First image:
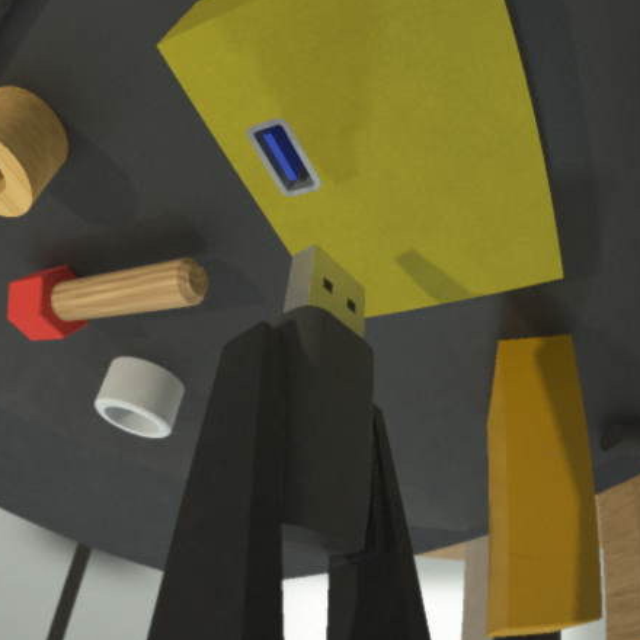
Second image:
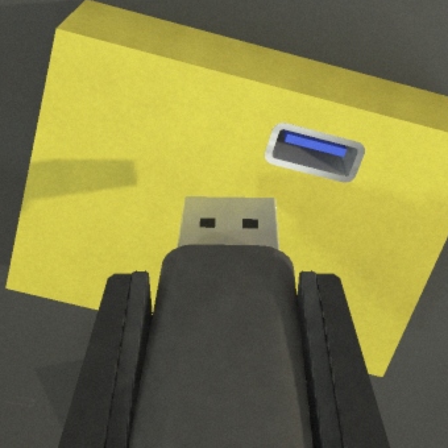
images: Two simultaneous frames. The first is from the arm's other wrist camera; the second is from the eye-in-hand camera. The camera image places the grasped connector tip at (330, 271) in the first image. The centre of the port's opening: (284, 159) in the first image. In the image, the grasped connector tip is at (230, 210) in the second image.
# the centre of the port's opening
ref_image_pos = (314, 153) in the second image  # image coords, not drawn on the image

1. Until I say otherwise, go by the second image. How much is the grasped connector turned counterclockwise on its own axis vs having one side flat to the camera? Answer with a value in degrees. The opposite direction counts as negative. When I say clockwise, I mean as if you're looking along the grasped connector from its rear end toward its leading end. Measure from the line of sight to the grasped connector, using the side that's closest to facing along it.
2
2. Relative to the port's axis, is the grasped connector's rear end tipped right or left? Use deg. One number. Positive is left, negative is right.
1
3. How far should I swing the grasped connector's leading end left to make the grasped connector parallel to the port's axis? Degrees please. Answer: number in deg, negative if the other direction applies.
1
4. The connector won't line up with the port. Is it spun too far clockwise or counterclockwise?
It's spun 15° too far counterclockwise.
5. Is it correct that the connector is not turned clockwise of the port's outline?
Yes
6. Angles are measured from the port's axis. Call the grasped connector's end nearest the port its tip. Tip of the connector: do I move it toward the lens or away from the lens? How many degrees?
Away from the lens, 3°
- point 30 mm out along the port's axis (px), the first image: (238, 312)
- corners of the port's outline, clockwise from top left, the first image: (252, 132), (281, 123), (315, 184), (287, 192)
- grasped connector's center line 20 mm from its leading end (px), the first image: (318, 389)
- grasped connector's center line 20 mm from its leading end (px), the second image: (225, 329)
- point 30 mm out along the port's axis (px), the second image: (348, 284)
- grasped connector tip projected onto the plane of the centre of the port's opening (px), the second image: (231, 158)
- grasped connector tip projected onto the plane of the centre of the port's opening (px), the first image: (340, 207)
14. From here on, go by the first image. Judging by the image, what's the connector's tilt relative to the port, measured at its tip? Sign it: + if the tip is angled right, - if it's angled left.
-3°
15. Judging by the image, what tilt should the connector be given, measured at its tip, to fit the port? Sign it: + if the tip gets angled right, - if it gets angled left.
3°
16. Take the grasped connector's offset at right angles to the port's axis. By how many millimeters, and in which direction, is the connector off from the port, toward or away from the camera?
7.5 mm away from the camera
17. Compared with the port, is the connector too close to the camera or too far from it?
Too far
